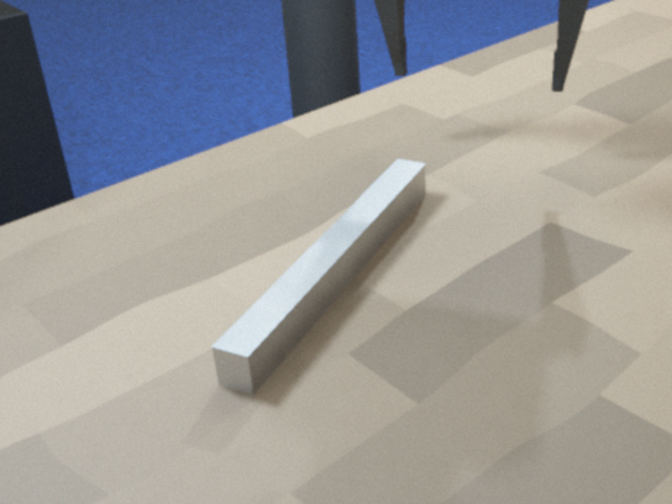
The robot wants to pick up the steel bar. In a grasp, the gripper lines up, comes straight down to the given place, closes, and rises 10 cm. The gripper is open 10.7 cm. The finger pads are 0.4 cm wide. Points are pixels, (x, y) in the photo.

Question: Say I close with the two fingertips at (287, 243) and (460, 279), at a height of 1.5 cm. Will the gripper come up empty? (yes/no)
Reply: no
